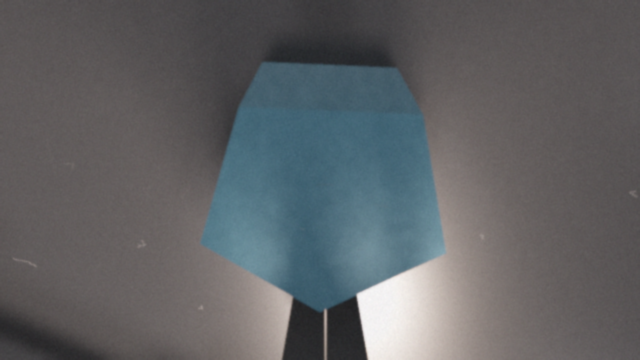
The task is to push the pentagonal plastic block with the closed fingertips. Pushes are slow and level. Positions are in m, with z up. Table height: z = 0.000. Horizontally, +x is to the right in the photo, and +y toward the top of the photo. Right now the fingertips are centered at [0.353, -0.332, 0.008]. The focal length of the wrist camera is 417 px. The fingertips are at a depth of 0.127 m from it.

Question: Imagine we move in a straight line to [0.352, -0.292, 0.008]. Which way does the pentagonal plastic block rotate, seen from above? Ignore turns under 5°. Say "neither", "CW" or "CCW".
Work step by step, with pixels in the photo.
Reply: The push goes from [325, 321] to [322, 215].
In the photo, it goes mostly up.
The center of mass is at [325, 177]. Projected to the push's height, it's at [325, 163].
The push's line passes through the center of mass.
Pushing up, through the center of mass, slides it with almost no turn.
Answer: neither
